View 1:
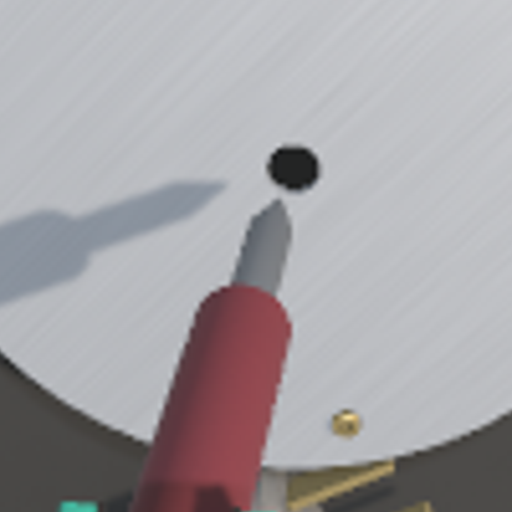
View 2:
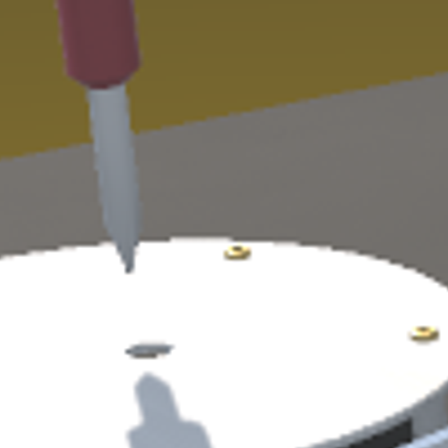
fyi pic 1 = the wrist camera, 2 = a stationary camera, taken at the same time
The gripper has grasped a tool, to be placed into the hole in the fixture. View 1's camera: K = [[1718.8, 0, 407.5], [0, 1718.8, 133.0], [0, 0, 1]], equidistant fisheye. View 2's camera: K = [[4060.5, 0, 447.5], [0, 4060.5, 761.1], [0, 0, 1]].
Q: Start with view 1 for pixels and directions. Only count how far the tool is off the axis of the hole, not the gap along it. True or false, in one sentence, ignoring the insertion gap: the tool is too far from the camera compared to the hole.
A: False, it is not too far from the camera.
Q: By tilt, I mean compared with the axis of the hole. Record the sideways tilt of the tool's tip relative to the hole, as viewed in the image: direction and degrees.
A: Right, 4°
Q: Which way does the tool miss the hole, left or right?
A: left
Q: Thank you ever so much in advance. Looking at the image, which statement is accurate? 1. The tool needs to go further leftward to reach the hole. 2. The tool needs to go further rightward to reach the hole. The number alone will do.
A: 2
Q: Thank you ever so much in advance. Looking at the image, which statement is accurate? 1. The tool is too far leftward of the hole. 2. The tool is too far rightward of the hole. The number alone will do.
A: 1
